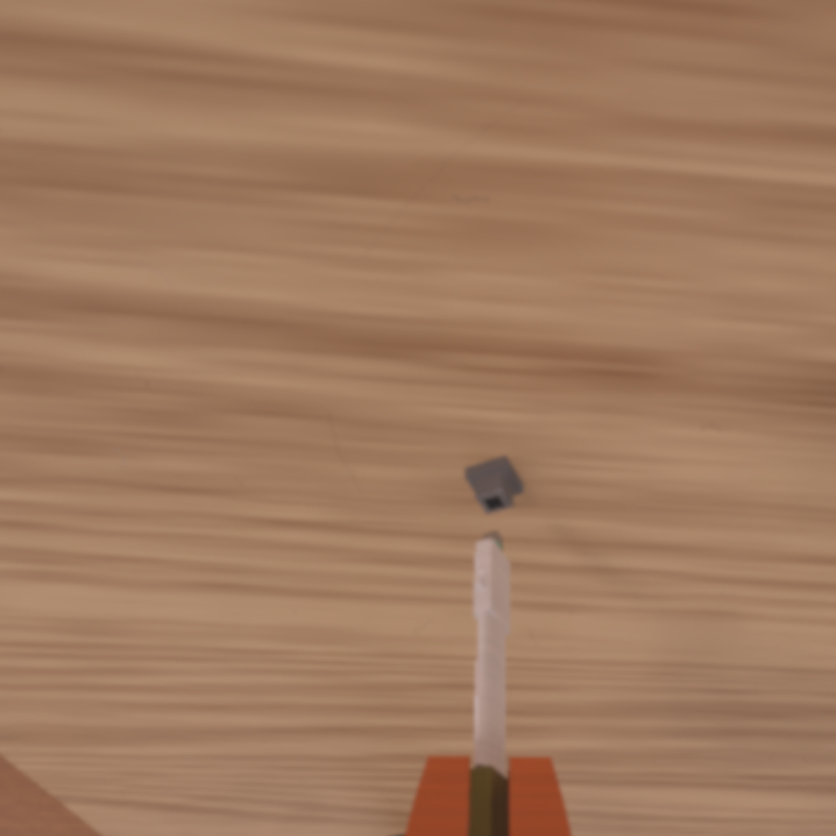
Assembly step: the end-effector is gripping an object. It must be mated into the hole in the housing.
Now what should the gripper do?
It's lined up and straight, so slide it straight in.
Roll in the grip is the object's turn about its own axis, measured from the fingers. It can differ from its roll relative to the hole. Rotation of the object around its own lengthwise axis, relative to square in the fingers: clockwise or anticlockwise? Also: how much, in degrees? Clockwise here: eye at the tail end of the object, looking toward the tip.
Can't tell exactly from this view: somewhere between 13 degrees clockwise and 42 degrees anticlockwise. A closer look or another angle would help.
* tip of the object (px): [493, 536]
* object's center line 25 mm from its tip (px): [491, 631]
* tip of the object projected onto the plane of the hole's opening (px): [493, 503]
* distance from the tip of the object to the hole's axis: 0 mm
